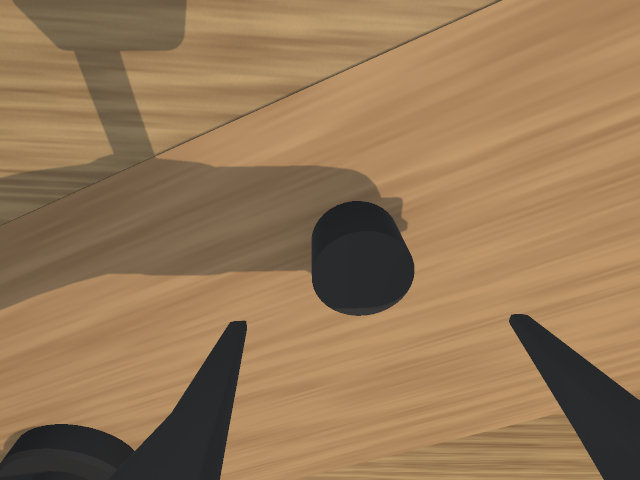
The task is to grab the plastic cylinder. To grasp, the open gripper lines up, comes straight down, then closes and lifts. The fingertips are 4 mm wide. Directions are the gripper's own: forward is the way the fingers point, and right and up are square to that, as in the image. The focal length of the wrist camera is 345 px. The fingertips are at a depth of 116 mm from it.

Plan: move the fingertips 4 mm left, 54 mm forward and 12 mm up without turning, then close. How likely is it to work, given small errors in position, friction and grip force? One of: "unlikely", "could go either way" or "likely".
could go either way

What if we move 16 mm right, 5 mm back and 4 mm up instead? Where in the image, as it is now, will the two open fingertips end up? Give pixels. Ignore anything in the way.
[295, 323] and [571, 316]

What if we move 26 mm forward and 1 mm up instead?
[256, 275] and [477, 271]

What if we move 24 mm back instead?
[233, 385] and [552, 376]

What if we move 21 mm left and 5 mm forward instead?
[188, 316] and [444, 310]
